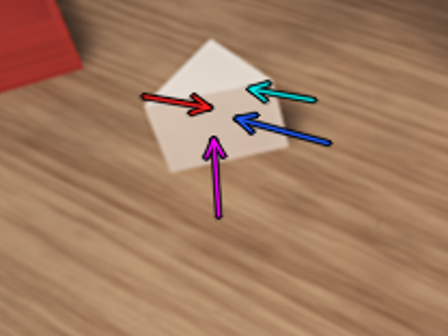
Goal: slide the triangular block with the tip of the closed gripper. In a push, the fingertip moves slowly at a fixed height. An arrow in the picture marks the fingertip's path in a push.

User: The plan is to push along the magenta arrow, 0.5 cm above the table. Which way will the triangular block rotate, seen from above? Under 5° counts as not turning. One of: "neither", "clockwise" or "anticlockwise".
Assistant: clockwise
